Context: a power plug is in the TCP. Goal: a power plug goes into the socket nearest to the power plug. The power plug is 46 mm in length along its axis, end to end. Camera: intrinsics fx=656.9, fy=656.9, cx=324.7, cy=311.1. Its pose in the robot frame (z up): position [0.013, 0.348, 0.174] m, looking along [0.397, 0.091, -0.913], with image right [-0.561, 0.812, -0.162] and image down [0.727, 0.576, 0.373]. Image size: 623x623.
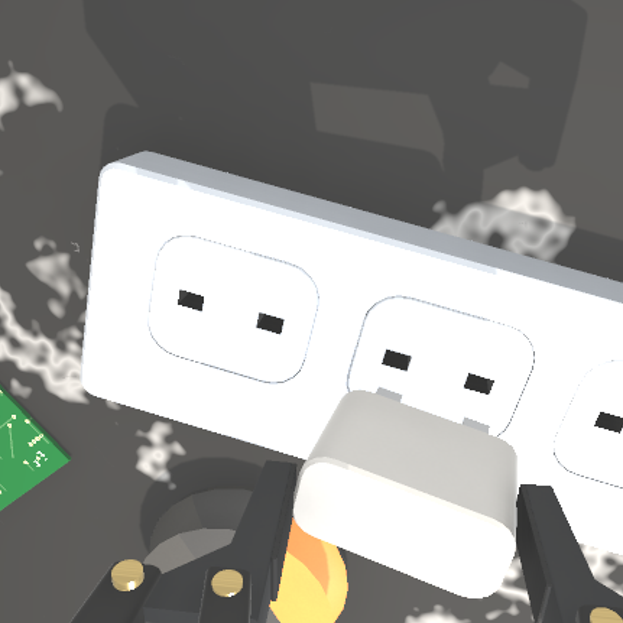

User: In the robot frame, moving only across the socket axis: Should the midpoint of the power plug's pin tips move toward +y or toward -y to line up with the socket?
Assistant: -y

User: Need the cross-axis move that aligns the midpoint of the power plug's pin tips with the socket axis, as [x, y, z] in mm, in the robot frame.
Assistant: [-4.9, -2.0, 0.0]

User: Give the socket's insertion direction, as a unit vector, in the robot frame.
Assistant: [0.00, 0.00, -1.00]

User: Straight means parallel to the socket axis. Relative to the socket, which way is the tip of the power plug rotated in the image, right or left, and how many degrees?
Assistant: Right, 7 degrees

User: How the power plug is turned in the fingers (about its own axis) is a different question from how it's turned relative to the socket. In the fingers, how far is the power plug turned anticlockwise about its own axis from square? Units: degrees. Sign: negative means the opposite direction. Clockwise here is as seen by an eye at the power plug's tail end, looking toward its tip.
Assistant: -11

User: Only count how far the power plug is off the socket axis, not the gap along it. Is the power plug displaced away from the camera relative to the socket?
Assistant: Yes

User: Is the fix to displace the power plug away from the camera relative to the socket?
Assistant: No

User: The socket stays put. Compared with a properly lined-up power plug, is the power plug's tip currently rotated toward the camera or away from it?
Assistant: The tip is rotated 2° away from the camera.

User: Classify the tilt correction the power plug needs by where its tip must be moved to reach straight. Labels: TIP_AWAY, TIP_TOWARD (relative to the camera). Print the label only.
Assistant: TIP_TOWARD

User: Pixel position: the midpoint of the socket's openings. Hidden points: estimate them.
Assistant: (437, 372)

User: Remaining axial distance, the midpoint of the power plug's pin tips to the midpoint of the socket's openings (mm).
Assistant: 11 mm

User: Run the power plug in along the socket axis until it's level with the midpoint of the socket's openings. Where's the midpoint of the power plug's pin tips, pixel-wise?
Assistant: (431, 389)

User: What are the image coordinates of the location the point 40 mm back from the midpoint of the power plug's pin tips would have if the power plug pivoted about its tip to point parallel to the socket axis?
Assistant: (428, 518)

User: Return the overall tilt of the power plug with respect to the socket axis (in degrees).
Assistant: 7°
